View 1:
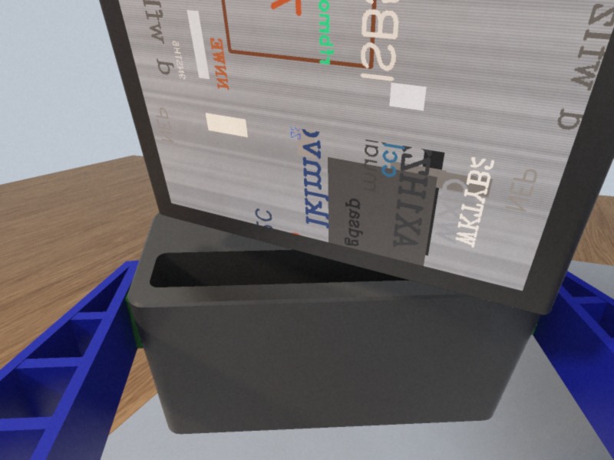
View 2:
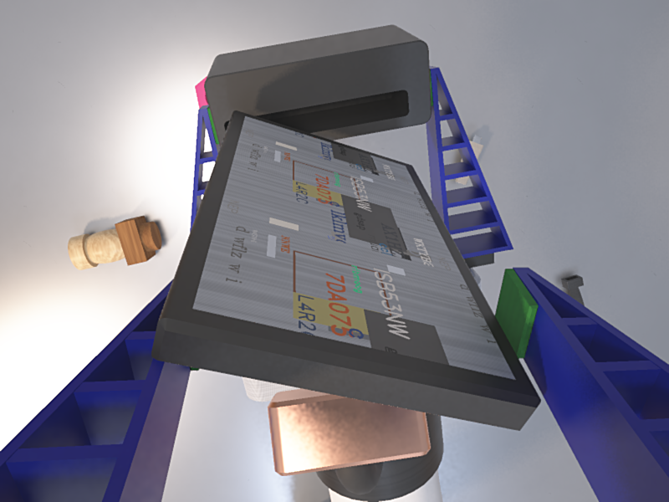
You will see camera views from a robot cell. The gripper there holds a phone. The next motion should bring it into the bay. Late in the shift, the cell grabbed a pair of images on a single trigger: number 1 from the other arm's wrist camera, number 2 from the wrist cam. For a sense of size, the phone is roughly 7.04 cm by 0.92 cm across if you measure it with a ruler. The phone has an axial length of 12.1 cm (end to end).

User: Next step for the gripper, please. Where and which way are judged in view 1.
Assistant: Tilt the phone's rear end 3 degrees to the right, pivoting on its tip. Roll it 27 degrees anticlockwise, as seen from its rear end. Move the phone 0.7 mm to the left and 8.2 mm further from the camera. Then slide it straight in.

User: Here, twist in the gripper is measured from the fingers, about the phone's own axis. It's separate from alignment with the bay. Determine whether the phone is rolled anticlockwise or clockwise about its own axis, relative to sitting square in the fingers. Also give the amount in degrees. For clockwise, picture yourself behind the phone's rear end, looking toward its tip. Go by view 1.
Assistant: 18 degrees clockwise
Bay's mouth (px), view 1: (328, 265)
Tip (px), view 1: (333, 247)
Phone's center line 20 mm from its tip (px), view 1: (333, 146)
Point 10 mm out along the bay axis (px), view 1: (330, 226)
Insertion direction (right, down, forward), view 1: [-0.02, 0.79, 0.62]
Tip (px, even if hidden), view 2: (323, 148)
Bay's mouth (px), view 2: (318, 118)
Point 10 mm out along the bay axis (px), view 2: (320, 126)
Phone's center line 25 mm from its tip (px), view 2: (327, 174)
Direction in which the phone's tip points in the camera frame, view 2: [-0.07, -0.51, 0.86]
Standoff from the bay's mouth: 11.7 mm
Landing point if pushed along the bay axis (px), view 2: (320, 139)
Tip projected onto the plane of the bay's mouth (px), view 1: (330, 293)
